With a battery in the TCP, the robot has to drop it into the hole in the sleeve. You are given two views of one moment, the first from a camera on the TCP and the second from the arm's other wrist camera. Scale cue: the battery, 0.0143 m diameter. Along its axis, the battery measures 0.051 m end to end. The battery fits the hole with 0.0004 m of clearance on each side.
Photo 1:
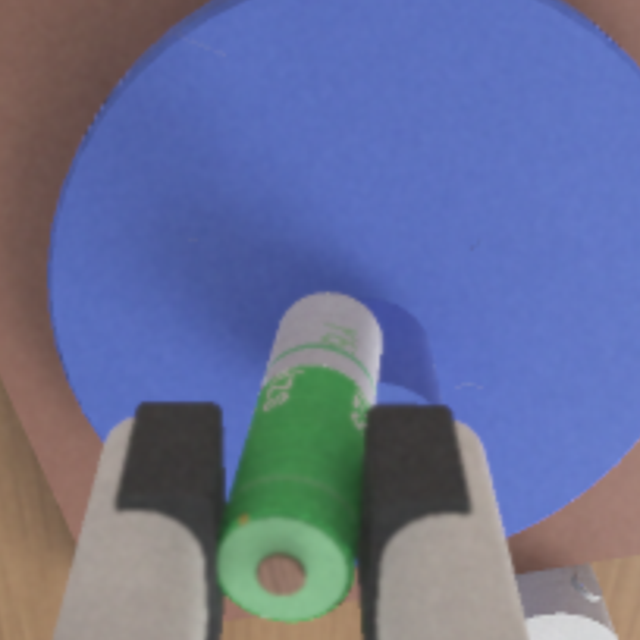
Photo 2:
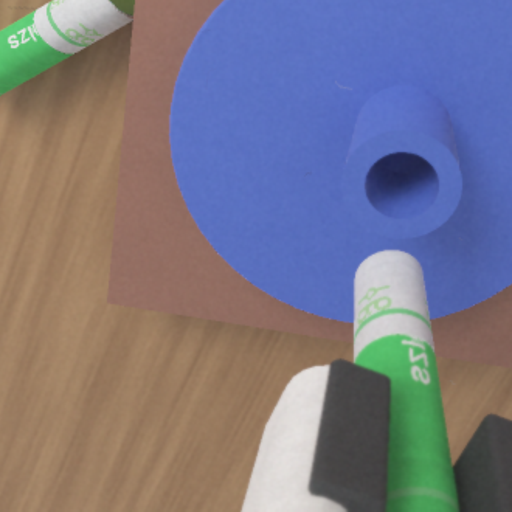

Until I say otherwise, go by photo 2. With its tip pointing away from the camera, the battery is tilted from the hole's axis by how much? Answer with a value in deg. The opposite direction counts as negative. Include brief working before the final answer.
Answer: If it were straight, the battery would be seen about 39° from end-on
It's seen about 43° from end-on
Its back end leans 43 - 39 = 4° away from the camera, so its tip points towards the camera
Answer: -4

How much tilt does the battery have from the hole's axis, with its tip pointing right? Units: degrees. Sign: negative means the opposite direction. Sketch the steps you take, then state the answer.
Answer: Tip at x=389, y=276
30 mm back along its center line: x=398, y=419
If it were straight, that would be at x=380, y=409
The difference has a component of 18.8 px right
At about 6.44 px/mm, that's 18.8 / 6.44 = 2.9 mm
Its back end leans asin(2.9 / 30) = 6° that way, so its tip points left
Answer: -6

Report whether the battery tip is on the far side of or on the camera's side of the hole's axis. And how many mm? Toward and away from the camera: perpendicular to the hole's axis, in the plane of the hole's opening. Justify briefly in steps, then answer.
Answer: Photo 2: tip at x=389, y=276, hole at x=402, y=186
Photo 1: tip at x=329, y=339, hole at x=368, y=453
Let g be the gap along the axis, d the offset away from photo 2's camera, and s the offset to the right in photo 2
s ≈ -1.7 mm
In photo 2 it looks 18.5 mm out along the axis: 0.5 g + 0.87 d + 0.01 s = 18.5
In photo 1 it looks -16.1 mm out along the axis: 0.57 g - 0.79 d + 0.22 s = -16.1
Solving: g = 1.1 mm, d = 20.7 mm
Answer: far side, 20.7 mm
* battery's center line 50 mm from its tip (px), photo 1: x=281, y=570
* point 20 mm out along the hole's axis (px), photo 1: x=376, y=538
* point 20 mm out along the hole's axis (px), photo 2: x=399, y=248
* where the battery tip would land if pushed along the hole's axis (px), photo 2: x=389, y=272
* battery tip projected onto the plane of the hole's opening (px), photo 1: x=329, y=335

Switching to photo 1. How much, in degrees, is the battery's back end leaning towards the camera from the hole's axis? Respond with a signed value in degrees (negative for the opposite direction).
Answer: 2

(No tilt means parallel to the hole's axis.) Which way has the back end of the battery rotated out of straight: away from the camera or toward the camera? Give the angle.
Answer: Toward the camera, 2°
